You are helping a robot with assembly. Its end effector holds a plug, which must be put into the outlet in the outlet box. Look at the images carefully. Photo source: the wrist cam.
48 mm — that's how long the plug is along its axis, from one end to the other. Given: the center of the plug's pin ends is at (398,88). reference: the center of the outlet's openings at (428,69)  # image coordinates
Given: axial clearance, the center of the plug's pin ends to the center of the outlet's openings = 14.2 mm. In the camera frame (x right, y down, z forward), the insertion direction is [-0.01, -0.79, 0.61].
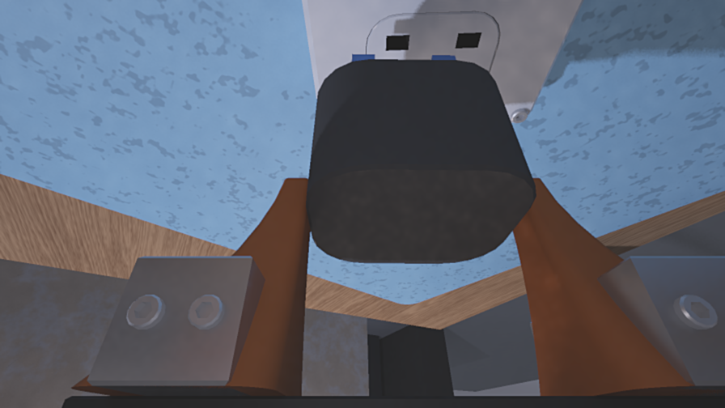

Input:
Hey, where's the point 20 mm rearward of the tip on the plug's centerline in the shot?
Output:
(403,135)
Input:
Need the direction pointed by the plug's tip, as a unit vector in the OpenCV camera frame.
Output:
[0.00, -0.82, 0.58]
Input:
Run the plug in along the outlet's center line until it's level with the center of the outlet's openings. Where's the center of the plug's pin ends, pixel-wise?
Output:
(394,62)
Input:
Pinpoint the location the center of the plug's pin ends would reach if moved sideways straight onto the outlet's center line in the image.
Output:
(435,95)
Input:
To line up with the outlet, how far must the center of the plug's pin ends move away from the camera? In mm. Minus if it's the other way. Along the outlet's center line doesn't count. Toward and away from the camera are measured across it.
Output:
5.7
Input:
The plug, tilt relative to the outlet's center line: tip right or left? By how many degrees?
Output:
1° right
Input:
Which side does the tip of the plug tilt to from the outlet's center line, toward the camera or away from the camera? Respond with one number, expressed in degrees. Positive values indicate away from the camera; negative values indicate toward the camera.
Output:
-2
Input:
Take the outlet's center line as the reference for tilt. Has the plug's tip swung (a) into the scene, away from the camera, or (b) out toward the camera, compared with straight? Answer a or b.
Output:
b
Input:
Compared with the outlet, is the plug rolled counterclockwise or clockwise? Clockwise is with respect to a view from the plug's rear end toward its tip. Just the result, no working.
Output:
clockwise
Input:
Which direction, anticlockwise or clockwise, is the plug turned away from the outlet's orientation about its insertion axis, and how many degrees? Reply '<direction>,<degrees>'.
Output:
clockwise,2
